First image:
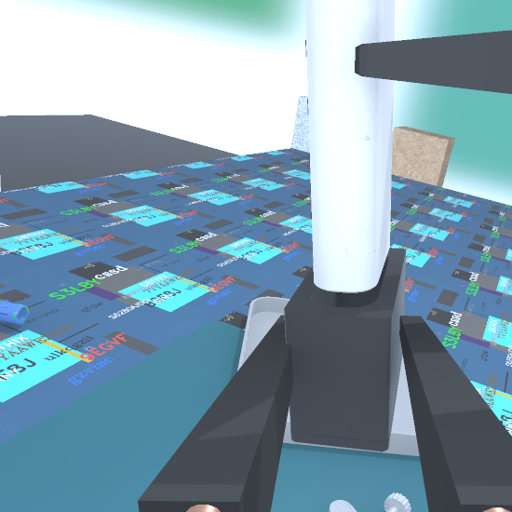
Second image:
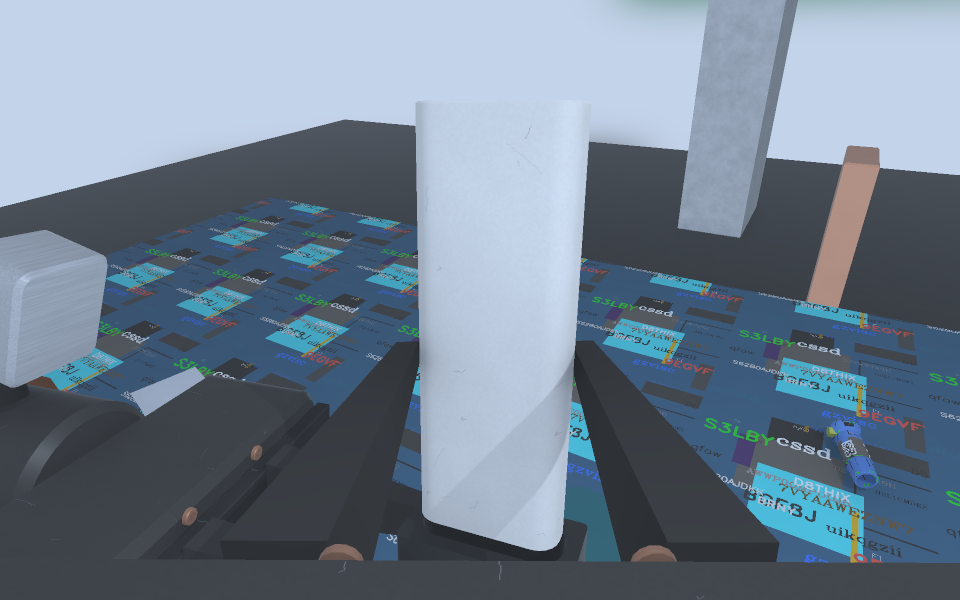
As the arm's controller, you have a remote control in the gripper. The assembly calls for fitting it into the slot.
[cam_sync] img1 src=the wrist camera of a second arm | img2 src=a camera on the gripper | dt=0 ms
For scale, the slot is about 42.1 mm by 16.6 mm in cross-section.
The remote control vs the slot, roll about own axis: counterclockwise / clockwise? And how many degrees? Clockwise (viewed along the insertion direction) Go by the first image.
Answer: 0°
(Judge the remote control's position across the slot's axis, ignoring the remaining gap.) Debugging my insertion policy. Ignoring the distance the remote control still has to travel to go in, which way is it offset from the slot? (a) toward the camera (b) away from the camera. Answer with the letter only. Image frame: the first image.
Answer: a
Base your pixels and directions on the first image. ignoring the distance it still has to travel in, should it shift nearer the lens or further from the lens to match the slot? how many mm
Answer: further from the lens, 1 mm
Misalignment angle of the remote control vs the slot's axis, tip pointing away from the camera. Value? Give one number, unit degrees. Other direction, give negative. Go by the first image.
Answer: 0
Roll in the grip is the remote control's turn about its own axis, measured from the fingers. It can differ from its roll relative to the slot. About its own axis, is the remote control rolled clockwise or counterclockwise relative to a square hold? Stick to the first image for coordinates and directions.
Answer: Clockwise
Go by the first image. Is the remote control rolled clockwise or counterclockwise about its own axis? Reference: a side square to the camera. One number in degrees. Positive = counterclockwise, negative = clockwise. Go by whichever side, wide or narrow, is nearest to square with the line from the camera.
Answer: -9
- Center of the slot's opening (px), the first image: (353, 275)
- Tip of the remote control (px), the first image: (355, 263)
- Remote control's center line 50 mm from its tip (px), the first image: (354, 63)
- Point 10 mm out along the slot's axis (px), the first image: (353, 240)
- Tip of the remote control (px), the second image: (490, 519)
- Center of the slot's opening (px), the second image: (493, 529)
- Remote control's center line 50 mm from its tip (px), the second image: (494, 358)
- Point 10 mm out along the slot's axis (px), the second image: (493, 500)
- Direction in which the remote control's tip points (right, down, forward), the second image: [-0.01, 0.96, 0.28]
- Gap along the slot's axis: 4 mm
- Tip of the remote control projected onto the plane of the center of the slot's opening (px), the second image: (490, 530)
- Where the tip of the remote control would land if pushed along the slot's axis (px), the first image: (355, 276)
